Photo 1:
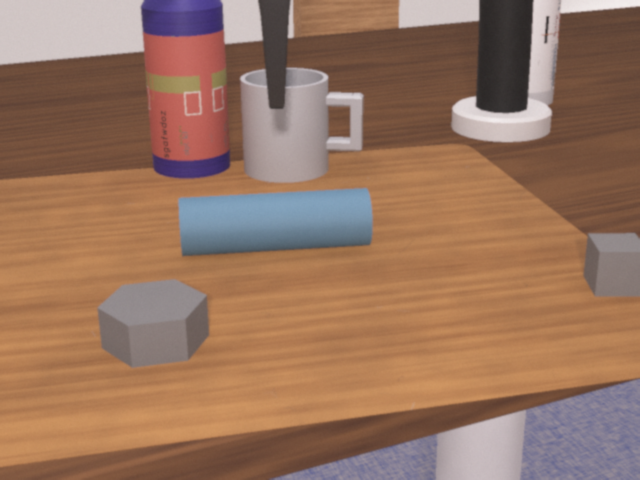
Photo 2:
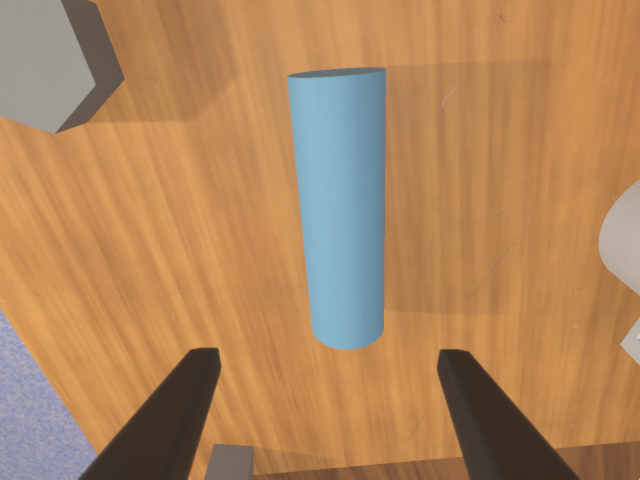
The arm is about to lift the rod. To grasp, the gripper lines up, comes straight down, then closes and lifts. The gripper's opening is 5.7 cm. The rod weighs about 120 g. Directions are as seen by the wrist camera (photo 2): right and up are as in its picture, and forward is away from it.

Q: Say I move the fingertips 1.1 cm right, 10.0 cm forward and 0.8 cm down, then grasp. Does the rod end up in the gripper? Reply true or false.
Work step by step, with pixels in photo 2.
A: Open fingertips: (289, 316) and (400, 316)
Their height above the table: 1.9 cm
Way in: clear.
The fingers overlap it by 1.8 cm from their tips.
Width at the pads: 3.7 cm
Once gripped, the pads press on it about 5° from head-on.
Weight: about 120 g
Center of mass: (342, 217), 5.6 cm horizontally from the middle of where it's gripped
The pads can hold that.
Answer: true
